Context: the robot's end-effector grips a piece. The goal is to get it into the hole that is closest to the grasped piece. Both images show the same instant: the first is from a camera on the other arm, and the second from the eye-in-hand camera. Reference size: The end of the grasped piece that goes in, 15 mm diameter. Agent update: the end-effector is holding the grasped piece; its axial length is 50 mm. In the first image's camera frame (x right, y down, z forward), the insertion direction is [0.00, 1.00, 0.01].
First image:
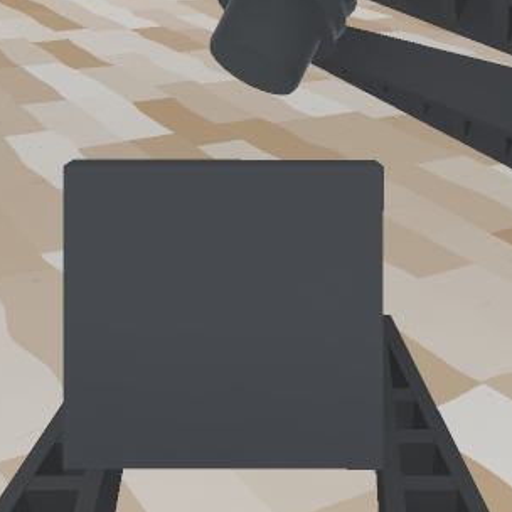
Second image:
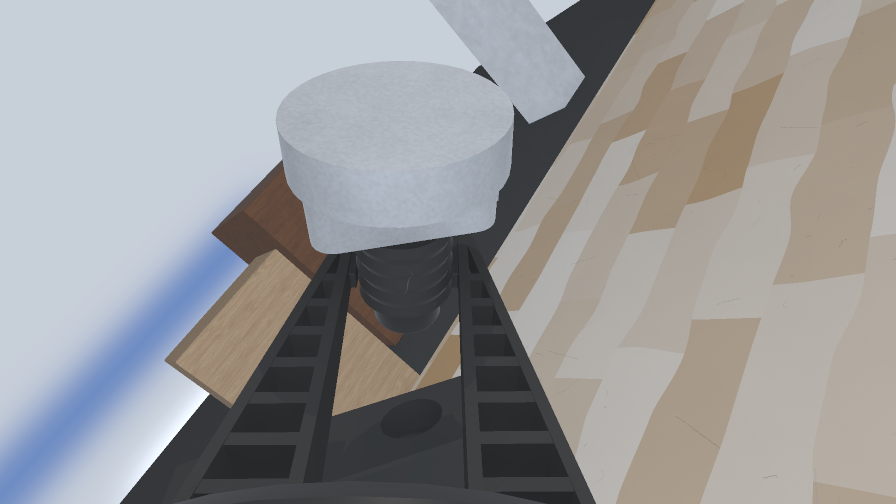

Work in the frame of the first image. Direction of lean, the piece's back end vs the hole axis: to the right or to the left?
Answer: right
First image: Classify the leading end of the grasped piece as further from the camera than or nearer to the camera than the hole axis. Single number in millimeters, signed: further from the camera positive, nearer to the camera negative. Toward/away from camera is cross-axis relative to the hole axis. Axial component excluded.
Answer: 6.0
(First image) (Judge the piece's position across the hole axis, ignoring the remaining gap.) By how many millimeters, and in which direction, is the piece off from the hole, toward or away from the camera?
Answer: 6.0 mm away from the camera
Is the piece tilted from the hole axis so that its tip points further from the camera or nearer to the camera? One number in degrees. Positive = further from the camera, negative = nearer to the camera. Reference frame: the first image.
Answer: -7
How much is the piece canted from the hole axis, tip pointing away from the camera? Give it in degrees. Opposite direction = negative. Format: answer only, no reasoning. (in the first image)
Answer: -7
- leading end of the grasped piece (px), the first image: (251, 68)
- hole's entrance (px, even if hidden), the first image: (254, 238)
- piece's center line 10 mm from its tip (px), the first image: (279, 12)
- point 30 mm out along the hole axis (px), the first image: (255, 34)
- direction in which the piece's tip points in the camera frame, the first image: [-0.42, 0.90, -0.12]
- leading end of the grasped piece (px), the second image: (407, 309)
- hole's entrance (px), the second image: (411, 417)
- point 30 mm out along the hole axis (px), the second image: (378, 305)
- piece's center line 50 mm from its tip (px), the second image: (396, 108)
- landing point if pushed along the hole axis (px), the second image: (434, 408)
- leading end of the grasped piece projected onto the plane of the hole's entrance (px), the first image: (251, 243)
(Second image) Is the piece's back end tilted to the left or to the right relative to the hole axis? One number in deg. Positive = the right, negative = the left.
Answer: 8
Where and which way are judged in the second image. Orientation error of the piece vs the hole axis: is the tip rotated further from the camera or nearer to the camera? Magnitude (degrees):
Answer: further, 25 deg
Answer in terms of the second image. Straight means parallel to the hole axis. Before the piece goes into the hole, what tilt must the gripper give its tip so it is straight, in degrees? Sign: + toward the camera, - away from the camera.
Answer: +25°
